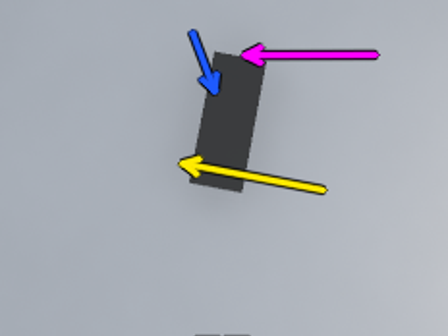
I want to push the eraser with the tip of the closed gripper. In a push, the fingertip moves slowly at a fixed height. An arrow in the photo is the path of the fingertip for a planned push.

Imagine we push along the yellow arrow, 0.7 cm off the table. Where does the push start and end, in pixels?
From (323, 190) to (183, 163)

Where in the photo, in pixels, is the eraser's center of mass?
(227, 122)

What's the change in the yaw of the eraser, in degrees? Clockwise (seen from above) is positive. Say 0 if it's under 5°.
47
